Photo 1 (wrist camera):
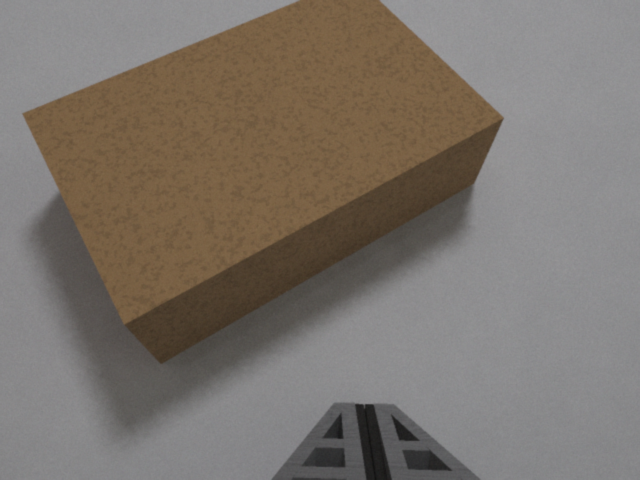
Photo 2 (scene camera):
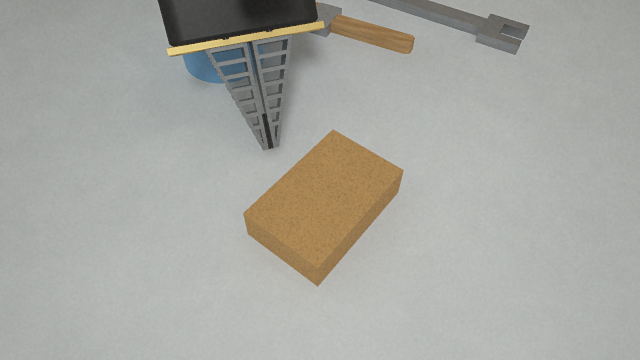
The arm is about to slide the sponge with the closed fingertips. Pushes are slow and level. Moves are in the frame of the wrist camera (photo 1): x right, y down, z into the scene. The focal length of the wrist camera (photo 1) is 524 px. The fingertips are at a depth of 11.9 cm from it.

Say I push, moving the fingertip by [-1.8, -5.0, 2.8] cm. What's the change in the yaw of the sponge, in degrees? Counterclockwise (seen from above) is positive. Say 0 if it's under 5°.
0

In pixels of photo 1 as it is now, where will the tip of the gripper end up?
[289, 213]

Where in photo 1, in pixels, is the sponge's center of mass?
[267, 151]

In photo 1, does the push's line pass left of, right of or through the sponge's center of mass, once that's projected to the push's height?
Through it
